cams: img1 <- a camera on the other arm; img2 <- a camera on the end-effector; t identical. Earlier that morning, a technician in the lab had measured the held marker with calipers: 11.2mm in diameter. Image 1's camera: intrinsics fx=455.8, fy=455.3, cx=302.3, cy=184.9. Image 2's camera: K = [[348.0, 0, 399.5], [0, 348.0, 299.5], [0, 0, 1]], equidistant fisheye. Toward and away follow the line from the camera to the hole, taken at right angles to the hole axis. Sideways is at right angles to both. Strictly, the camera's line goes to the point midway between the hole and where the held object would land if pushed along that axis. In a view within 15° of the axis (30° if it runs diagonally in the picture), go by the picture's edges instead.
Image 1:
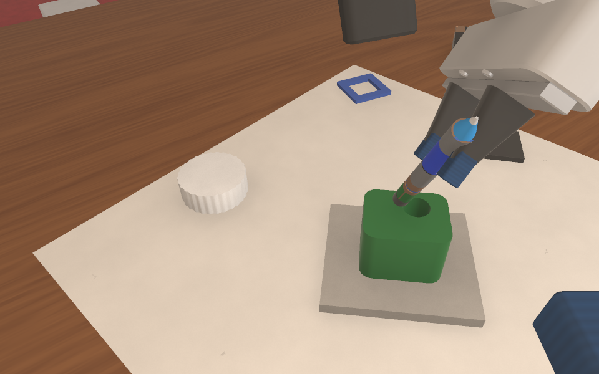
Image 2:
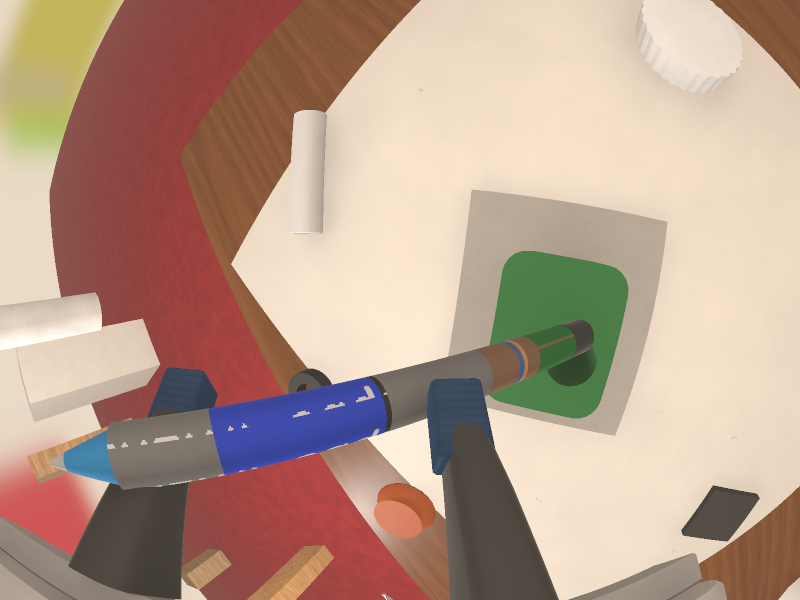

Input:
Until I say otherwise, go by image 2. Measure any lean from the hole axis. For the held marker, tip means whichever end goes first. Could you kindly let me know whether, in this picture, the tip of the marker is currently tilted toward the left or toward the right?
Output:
The tip is tilted toward the right.
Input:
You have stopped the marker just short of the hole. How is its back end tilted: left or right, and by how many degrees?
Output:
Left, 31°
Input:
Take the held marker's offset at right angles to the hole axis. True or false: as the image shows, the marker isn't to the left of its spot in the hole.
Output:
True
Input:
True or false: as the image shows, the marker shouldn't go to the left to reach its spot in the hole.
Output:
False
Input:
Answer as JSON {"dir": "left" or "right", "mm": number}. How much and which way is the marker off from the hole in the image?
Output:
{"dir": "right", "mm": 5.6}
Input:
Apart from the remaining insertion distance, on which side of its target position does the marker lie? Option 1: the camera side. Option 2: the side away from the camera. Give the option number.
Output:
1
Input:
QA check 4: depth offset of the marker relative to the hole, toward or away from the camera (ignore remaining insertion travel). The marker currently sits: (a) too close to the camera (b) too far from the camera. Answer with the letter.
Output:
a
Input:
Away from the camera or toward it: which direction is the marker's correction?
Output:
Away from the camera.
